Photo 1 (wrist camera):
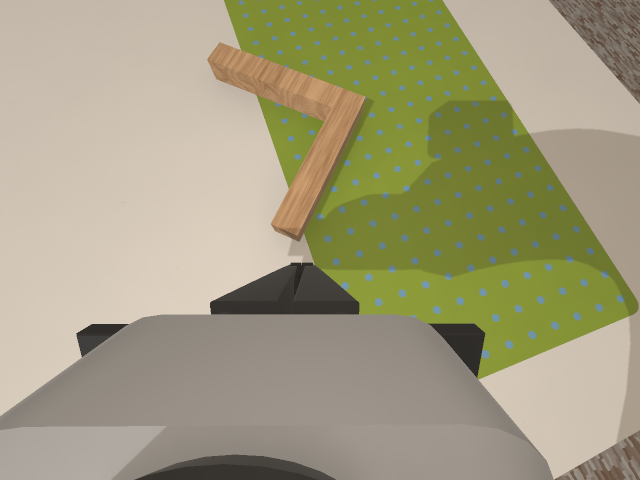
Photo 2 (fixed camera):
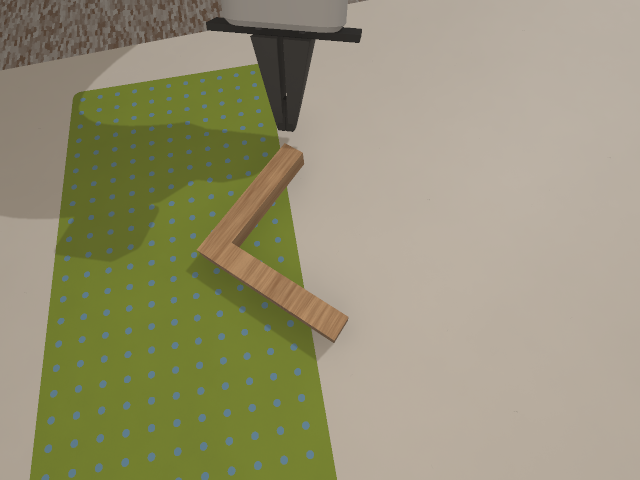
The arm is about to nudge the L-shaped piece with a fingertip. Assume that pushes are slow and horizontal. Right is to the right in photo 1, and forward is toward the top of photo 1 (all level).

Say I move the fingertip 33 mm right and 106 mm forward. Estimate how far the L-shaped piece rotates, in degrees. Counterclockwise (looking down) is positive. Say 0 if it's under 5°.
0

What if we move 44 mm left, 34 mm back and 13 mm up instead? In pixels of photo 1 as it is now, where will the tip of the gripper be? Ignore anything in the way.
[223, 326]
